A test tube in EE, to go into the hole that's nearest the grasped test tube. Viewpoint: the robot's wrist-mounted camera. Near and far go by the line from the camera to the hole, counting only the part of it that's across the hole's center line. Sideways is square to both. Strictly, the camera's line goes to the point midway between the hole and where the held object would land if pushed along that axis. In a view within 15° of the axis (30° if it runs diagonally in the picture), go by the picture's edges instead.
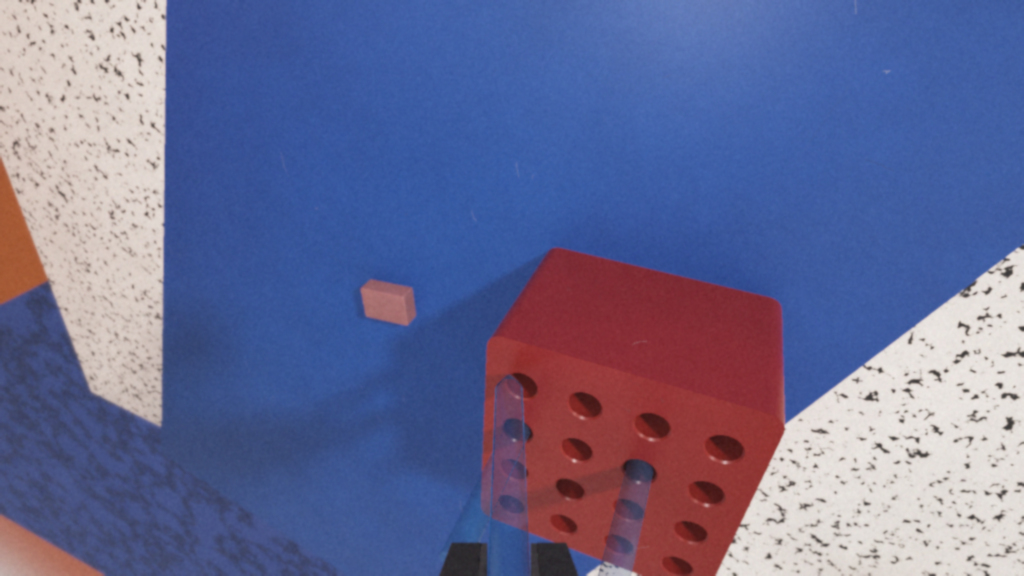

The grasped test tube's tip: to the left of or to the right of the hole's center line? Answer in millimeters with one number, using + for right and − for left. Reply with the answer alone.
-5

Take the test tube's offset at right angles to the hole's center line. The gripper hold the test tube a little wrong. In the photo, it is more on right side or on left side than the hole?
Left side
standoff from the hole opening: 2 mm
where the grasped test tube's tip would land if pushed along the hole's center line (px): (510, 373)
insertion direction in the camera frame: [0.36, -0.51, 0.78]
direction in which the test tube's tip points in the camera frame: [0.00, -0.40, 0.92]

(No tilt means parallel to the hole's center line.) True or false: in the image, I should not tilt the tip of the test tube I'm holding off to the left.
True

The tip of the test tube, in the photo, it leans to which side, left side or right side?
left
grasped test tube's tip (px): (508, 376)
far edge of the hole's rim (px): (515, 396)

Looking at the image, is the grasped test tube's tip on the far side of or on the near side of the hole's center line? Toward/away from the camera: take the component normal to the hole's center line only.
near side

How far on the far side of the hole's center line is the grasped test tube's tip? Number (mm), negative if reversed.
-3
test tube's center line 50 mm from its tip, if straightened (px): (439, 500)
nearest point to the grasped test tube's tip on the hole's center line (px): (519, 390)

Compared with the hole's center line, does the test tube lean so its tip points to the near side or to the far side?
far side

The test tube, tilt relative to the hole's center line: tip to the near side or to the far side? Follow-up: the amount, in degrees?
far side, 17.1 deg
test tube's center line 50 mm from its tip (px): (508, 487)
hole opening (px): (521, 386)
